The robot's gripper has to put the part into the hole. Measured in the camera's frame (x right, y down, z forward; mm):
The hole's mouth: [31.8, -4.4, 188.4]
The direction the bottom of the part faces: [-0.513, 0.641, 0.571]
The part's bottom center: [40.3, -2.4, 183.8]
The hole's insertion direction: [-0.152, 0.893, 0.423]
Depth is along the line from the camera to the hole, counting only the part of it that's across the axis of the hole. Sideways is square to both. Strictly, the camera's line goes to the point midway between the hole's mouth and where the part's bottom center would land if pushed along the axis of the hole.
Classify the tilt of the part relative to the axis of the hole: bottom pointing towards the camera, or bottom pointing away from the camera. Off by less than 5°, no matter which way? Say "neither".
away

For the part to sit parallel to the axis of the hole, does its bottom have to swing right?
yes

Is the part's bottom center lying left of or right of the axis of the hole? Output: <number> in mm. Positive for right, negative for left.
9.5

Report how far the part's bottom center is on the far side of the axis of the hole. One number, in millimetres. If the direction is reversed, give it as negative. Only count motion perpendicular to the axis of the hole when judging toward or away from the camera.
-2.6
